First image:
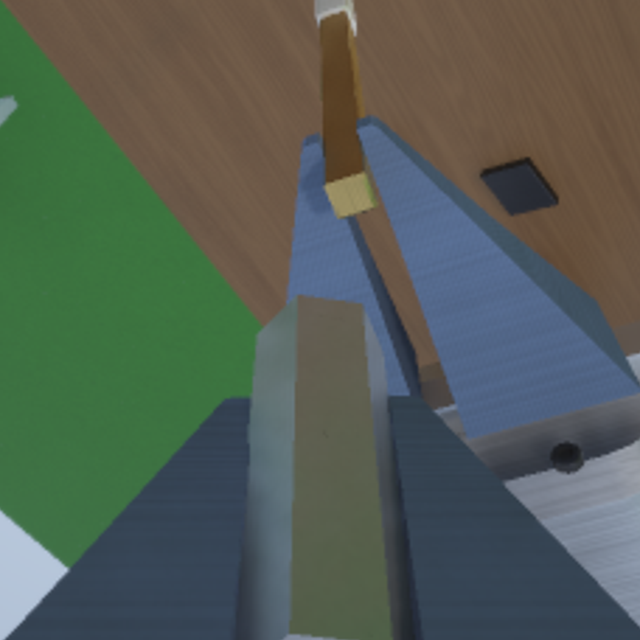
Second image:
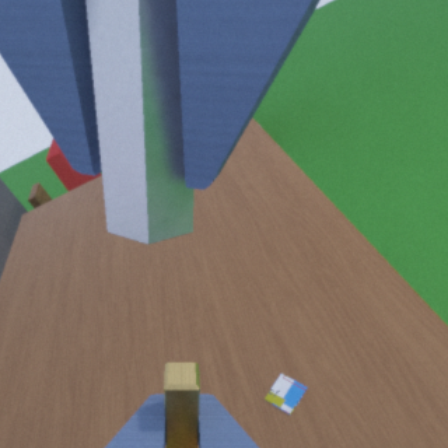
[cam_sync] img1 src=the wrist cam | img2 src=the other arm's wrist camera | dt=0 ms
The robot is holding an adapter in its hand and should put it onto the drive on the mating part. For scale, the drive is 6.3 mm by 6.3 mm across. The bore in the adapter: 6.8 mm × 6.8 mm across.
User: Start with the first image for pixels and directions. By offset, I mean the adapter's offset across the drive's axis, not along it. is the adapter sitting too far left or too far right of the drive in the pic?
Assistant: too far left
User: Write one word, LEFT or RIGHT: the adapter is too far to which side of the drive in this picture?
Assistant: LEFT
